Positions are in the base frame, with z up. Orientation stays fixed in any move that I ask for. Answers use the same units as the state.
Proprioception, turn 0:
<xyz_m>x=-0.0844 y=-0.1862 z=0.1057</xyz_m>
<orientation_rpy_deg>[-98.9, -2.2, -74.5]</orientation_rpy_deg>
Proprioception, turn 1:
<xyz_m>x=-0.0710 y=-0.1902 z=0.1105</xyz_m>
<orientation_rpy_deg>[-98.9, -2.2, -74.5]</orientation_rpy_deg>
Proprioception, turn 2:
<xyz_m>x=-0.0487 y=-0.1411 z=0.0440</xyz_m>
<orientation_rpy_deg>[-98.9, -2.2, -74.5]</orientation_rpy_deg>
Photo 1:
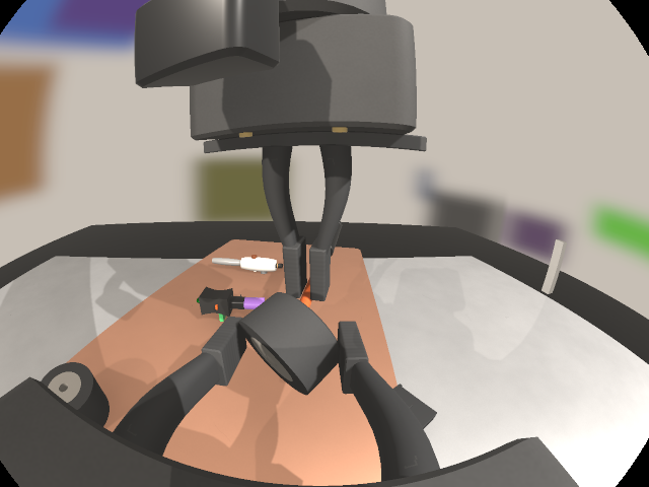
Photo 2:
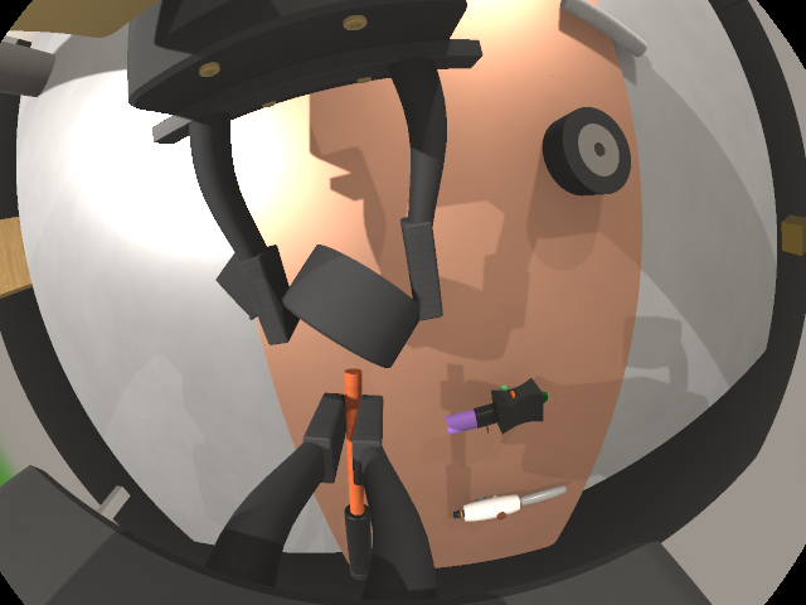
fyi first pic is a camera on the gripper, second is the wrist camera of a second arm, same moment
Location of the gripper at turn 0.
x=-0.0844 y=-0.1862 z=0.1057
